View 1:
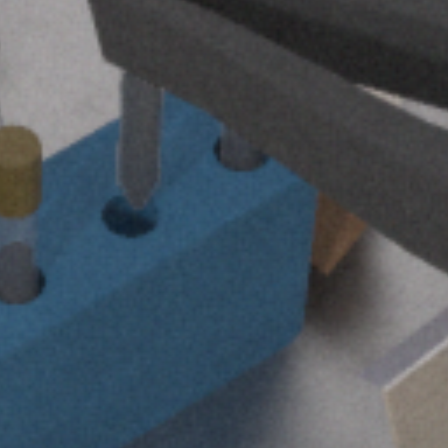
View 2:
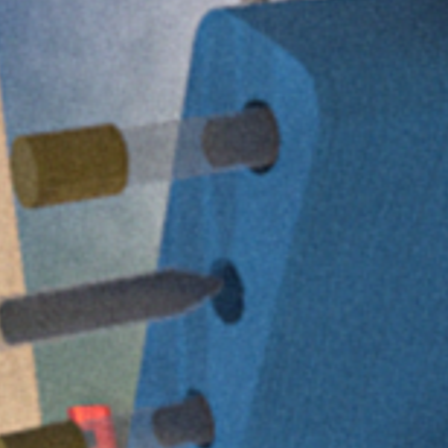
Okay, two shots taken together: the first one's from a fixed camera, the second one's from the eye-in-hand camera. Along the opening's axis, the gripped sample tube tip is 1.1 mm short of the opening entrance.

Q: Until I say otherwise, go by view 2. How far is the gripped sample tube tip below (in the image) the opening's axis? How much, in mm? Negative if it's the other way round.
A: -1.4
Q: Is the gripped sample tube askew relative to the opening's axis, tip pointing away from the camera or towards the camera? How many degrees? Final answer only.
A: 0°
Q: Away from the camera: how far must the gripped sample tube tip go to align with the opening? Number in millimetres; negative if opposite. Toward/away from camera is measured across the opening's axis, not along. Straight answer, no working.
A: +1.0
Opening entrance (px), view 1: [130, 215]
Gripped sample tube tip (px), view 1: [137, 206]
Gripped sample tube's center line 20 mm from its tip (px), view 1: [140, 134]
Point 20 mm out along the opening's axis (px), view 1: [132, 143]
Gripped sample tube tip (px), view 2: [220, 283]
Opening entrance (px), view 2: [225, 291]
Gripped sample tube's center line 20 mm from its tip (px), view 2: [108, 303]
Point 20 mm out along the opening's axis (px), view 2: [114, 313]
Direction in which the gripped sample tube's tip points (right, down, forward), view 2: [0.94, -0.18, 0.29]
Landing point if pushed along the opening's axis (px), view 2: [227, 281]
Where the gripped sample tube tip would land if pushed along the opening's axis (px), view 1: [137, 210]
